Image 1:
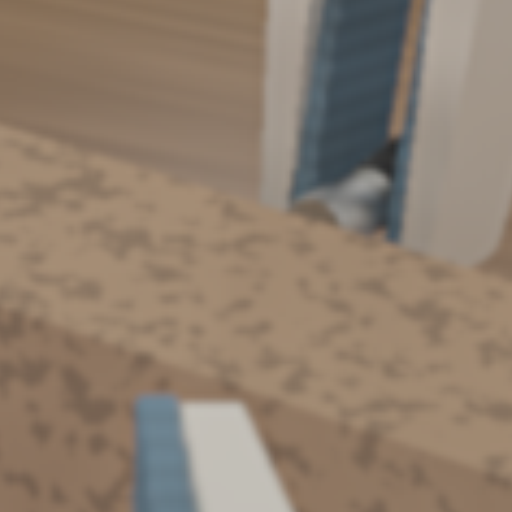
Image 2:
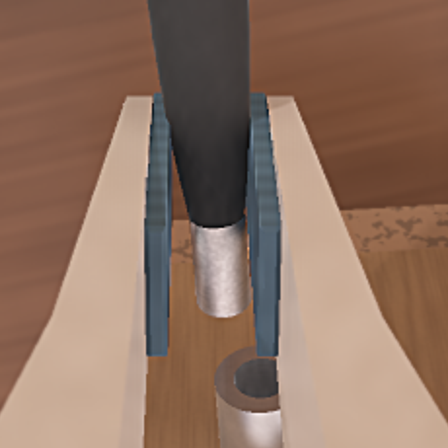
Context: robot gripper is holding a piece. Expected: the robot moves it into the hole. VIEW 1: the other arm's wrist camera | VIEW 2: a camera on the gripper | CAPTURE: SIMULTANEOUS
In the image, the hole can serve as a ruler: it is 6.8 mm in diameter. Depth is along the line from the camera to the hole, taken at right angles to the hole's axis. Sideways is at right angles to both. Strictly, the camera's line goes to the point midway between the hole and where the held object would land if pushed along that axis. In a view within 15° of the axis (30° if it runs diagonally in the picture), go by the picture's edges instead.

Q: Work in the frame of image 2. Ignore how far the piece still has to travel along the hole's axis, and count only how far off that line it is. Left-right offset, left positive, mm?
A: 3.7 mm

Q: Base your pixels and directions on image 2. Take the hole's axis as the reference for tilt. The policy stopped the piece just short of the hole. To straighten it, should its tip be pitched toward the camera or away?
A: Its tip should be pitched away from the camera.

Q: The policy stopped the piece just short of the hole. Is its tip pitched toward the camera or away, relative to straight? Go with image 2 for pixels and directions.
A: Its tip is pitched toward the camera.

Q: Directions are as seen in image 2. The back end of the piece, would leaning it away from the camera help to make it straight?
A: No
